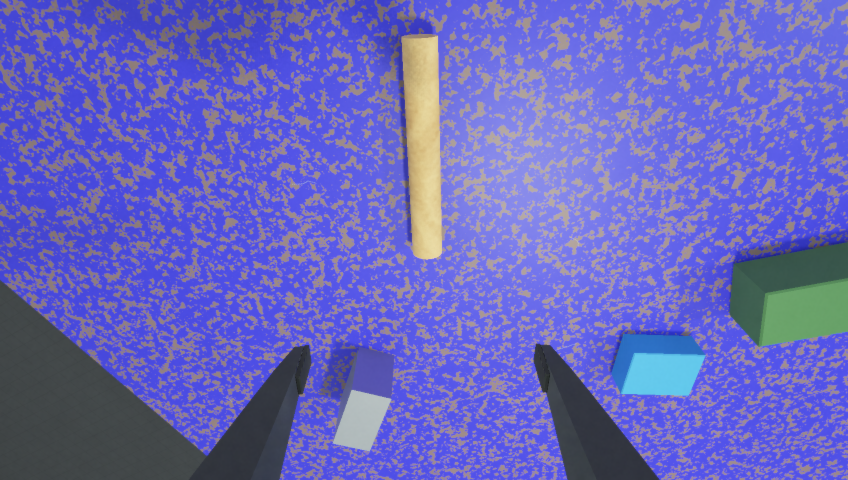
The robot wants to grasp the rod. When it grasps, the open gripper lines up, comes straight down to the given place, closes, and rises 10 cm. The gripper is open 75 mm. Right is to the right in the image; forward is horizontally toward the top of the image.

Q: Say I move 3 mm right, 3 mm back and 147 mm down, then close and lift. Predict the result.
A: It's held firmly, and lifts cleanly.

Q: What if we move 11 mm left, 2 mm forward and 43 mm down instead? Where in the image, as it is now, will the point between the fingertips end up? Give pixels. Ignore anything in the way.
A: [394, 276]

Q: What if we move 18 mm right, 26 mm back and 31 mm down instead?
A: [466, 348]

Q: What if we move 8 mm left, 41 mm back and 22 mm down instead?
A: [403, 391]

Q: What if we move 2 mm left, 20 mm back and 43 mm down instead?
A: [418, 320]

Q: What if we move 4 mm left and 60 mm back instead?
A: [413, 468]

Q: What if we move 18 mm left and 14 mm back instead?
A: [370, 384]

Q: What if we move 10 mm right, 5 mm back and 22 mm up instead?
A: [456, 415]
